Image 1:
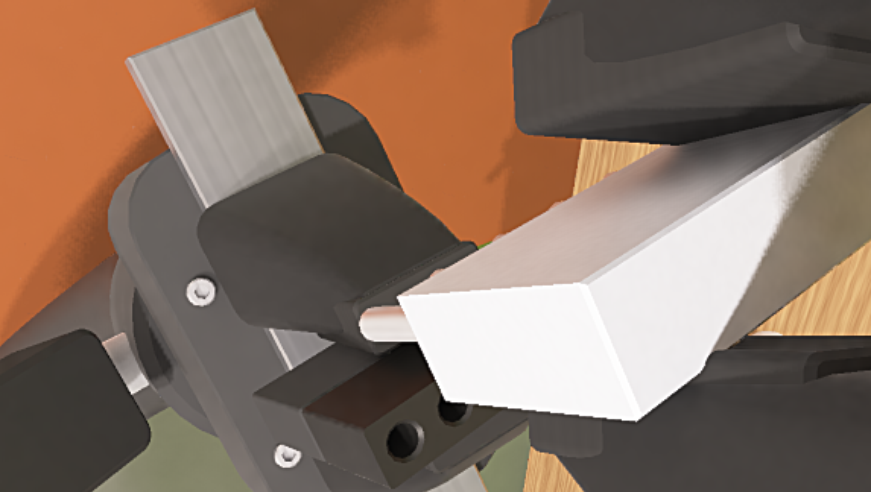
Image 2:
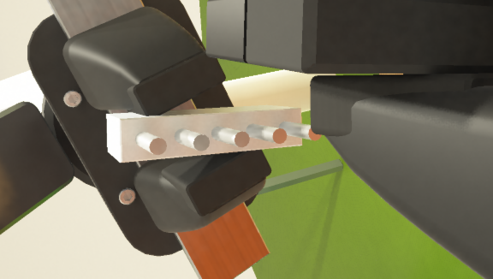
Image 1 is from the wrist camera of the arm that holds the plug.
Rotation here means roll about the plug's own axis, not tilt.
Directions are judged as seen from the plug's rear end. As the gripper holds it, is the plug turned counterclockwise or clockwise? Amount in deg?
25 degrees counterclockwise

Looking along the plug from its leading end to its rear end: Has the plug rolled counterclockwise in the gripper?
No

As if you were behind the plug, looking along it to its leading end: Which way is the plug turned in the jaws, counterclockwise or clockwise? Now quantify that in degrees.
25 degrees counterclockwise

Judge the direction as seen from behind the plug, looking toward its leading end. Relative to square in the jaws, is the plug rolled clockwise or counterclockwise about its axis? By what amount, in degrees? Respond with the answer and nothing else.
25 degrees counterclockwise
